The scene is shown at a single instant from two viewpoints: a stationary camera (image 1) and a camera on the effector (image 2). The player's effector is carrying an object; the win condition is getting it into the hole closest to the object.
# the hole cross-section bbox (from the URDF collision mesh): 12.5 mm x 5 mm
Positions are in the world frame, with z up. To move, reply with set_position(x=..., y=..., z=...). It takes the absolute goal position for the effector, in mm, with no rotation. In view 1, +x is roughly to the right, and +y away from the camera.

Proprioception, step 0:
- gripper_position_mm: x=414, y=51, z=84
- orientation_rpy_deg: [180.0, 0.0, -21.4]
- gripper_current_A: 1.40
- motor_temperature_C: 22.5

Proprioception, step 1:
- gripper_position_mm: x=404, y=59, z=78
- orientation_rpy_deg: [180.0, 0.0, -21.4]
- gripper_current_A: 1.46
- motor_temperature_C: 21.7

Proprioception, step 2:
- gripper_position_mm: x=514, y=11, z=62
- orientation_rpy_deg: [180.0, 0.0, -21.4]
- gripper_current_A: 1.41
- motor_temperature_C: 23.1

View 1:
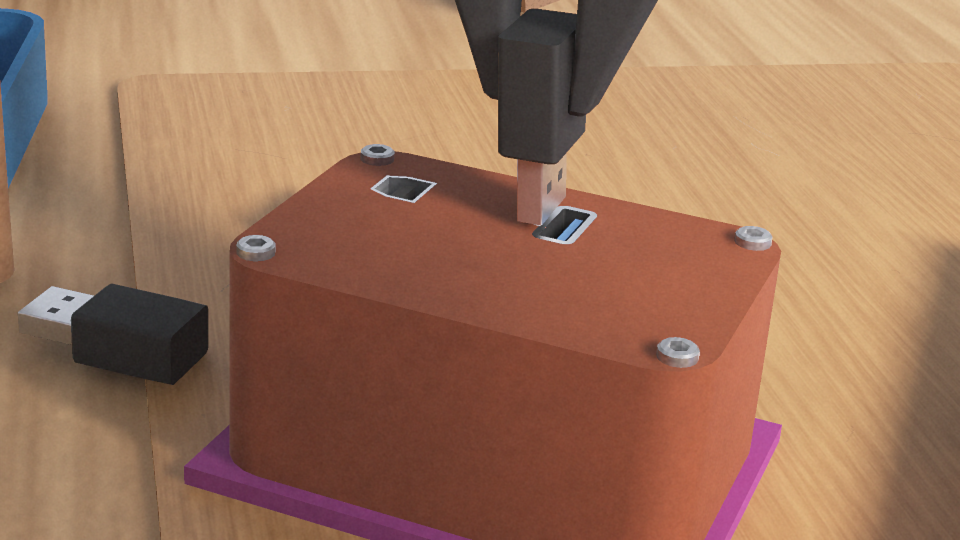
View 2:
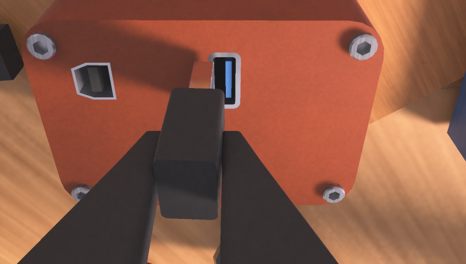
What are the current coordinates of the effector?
x=514, y=11, z=62
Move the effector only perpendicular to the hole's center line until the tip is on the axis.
set_position(x=518, y=9, z=62)
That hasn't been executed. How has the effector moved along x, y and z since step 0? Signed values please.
x=100, y=-40, z=-22
